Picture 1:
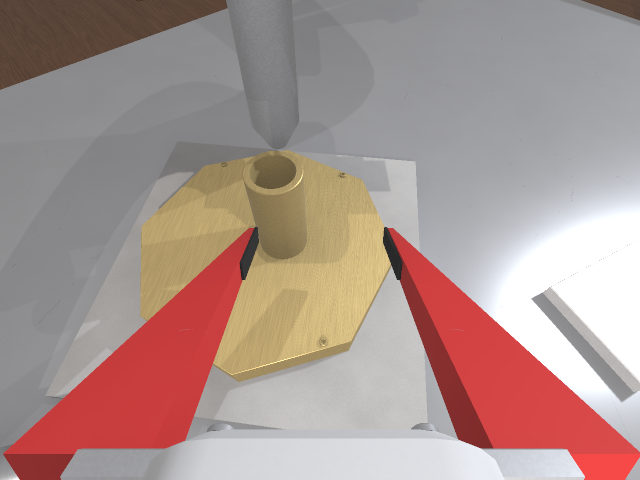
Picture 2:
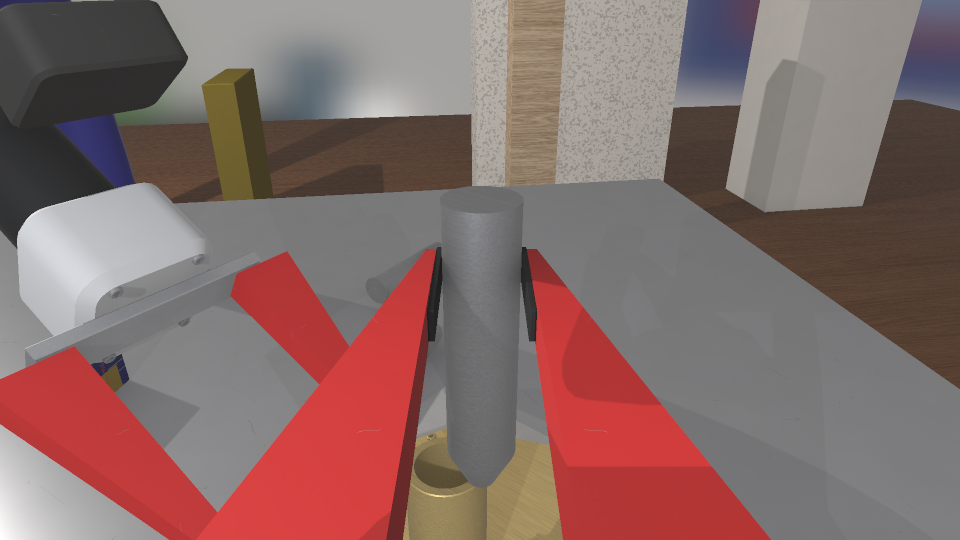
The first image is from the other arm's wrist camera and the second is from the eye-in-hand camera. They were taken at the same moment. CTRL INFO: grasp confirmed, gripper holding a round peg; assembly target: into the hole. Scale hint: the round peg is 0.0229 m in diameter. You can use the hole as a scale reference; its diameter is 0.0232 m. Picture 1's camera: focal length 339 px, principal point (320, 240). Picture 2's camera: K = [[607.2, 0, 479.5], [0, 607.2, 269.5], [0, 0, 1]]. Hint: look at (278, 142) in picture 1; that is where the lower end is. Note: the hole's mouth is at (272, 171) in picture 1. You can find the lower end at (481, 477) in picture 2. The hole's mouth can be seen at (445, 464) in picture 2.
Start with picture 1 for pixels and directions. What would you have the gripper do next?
Move the round peg 4.6 mm left and 15.9 mm toward the camera. Then push it straight in.
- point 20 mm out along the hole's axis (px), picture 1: (267, 139)
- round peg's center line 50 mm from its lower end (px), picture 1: (264, 41)
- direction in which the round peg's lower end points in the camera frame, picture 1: [0.00, 0.55, 0.84]
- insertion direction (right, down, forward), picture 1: [0.00, 0.55, 0.84]
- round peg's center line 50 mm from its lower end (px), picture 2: (481, 356)
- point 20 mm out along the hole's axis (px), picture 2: (444, 421)
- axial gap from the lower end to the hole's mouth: 3.9 mm
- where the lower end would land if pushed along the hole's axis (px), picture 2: (481, 485)
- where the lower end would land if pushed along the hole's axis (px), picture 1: (278, 148)
